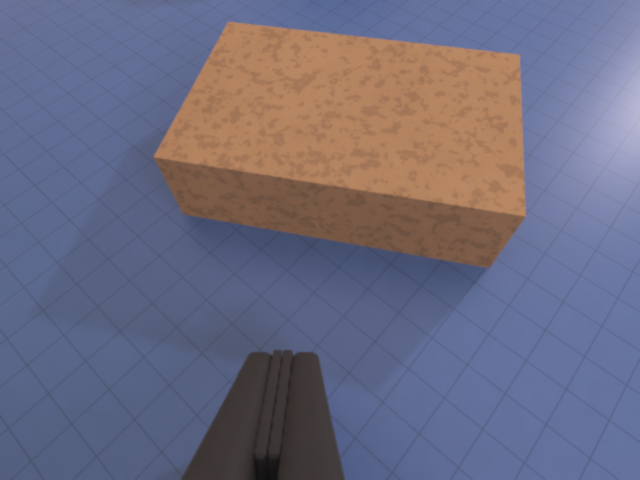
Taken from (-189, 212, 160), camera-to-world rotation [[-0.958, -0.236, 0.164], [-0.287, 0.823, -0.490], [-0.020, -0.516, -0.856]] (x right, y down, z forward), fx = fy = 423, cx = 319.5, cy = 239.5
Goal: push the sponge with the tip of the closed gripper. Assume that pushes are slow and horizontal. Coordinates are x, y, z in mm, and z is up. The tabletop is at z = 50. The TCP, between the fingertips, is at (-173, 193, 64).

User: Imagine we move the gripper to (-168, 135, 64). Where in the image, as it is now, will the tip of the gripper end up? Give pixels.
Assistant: (332, 176)

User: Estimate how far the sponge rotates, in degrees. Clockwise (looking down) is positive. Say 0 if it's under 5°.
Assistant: 0
